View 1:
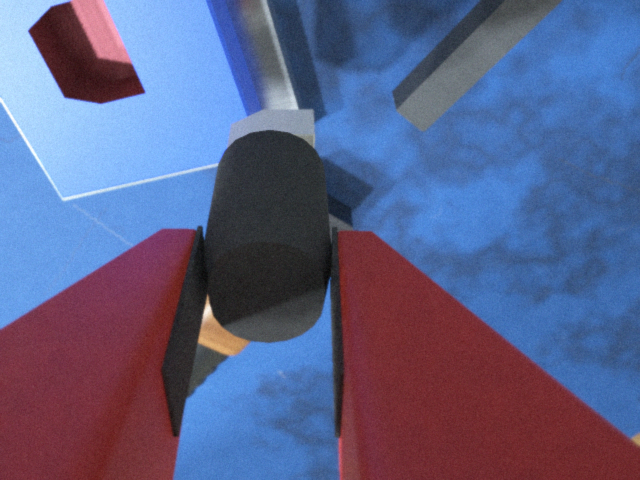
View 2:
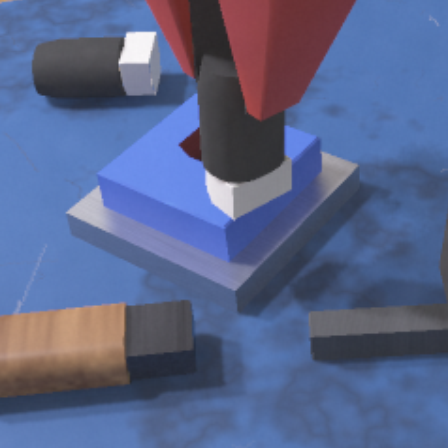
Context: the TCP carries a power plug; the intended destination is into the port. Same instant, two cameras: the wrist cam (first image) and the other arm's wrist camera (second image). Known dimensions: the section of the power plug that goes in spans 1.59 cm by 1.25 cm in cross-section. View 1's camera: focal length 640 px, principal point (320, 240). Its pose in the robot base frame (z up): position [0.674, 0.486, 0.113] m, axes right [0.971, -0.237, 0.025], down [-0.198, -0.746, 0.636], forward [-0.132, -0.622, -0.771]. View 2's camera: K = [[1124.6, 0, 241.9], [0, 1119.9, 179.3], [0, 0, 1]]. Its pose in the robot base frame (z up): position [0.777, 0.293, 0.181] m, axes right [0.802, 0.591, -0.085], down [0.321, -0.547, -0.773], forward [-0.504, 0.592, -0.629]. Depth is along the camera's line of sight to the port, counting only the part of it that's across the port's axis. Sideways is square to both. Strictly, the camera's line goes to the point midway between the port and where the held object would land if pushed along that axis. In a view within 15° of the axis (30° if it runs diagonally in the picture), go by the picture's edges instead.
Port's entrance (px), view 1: (85, 55)
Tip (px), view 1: (272, 155)
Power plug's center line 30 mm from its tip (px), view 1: (267, 275)
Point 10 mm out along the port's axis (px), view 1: (67, 84)
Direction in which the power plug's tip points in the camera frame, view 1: [-0.04, -0.59, 0.81]
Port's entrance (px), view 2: (213, 140)
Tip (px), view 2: (244, 191)
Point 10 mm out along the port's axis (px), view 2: (209, 106)
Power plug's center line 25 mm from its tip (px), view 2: (241, 94)
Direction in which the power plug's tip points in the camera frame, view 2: [0.03, 0.79, 0.61]
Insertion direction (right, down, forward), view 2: [0.09, 0.77, 0.63]
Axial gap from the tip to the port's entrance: 8.5 mm
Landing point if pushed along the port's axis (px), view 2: (248, 220)
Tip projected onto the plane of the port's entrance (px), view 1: (274, 128)

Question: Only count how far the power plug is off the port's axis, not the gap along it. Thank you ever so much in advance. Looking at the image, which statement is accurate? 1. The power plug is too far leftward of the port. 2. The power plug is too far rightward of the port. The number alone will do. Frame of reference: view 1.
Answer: 2

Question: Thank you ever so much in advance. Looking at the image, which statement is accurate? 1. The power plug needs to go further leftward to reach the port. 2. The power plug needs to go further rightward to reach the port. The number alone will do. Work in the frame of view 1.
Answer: 1

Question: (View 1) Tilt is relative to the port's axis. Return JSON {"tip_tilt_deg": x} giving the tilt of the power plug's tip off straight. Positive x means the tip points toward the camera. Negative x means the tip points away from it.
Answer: {"tip_tilt_deg": -4}

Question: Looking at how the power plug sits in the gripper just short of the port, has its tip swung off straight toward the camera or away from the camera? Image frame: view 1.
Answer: Its tip has swung 4° away from the camera.

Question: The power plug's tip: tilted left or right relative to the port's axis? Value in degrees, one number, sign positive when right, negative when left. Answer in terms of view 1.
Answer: 1

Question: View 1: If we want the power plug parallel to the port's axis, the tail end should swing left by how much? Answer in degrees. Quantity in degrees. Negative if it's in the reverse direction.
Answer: -1

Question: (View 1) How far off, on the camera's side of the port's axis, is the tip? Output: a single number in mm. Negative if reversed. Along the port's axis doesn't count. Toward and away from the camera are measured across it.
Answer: -1.3

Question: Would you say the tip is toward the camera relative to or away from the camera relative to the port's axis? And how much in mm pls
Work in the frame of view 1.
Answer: Away, 1.3 mm

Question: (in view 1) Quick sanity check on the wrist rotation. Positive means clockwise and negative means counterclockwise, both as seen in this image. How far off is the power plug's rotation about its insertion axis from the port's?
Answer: 15°

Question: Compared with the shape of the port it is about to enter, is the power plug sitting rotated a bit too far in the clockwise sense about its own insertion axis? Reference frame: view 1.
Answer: Yes

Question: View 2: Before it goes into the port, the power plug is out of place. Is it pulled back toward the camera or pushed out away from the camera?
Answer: Pulled back

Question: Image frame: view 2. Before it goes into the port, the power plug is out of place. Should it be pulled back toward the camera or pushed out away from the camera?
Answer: Pushed out
